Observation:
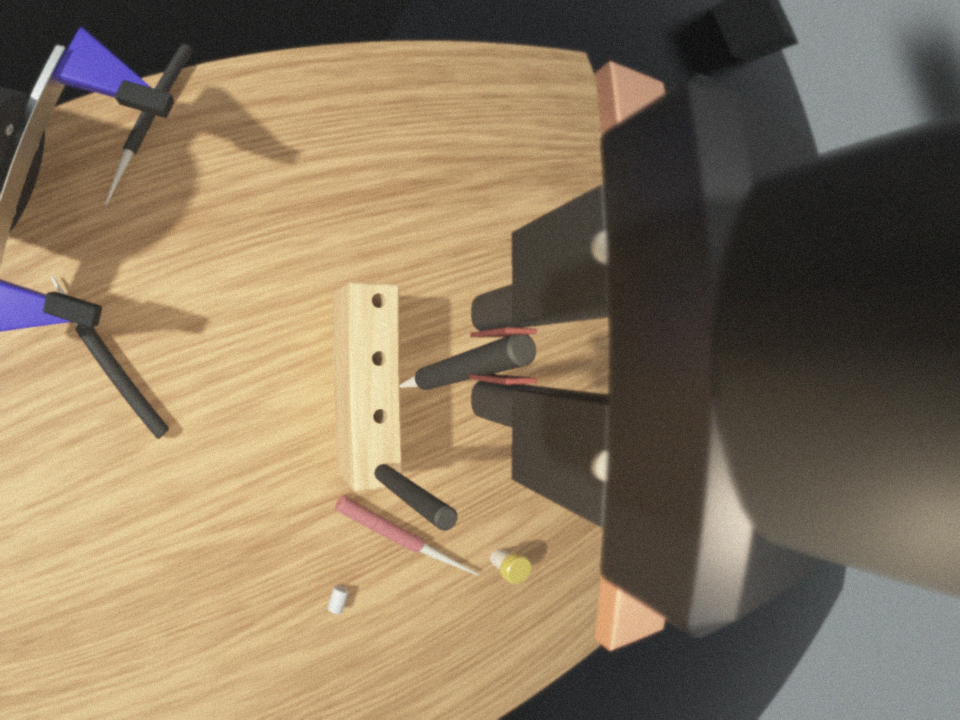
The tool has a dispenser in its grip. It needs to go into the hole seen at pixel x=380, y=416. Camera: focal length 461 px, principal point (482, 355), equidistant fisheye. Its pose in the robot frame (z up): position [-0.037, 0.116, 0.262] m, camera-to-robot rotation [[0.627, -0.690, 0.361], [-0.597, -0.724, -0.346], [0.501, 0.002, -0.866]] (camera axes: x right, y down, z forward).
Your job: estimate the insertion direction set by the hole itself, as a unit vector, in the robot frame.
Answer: [0.00, 0.00, -1.00]
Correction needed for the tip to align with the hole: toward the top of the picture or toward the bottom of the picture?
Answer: Down
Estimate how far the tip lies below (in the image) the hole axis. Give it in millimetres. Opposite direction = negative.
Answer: -17
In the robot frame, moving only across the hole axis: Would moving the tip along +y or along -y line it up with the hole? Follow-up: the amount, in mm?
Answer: -y, 6 mm
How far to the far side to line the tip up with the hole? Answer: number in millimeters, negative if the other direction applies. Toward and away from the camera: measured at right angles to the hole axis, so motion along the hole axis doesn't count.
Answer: -2
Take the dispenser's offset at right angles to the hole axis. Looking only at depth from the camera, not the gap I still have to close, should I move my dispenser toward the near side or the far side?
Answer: Toward the near side.
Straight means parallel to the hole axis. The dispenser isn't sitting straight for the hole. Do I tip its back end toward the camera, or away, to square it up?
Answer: Away
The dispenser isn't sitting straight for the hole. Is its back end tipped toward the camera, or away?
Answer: Toward
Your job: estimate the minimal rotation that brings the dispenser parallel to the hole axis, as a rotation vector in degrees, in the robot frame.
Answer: [8, -5, 0]
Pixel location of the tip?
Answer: (400, 386)
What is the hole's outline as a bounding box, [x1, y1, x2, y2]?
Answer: [373, 408, 387, 423]
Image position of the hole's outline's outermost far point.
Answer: (387, 418)
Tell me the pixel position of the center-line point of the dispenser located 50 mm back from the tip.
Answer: (440, 373)
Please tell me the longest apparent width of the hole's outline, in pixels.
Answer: 15 px
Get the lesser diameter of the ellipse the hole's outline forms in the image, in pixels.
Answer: 14 px
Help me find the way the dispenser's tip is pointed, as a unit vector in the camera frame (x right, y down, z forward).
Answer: [-0.47, 0.15, 0.87]
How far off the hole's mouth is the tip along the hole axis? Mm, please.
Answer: 11 mm
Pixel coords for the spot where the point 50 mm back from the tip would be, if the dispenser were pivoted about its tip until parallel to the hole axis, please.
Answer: (445, 394)
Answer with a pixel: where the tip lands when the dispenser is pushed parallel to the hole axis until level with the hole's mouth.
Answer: (393, 384)
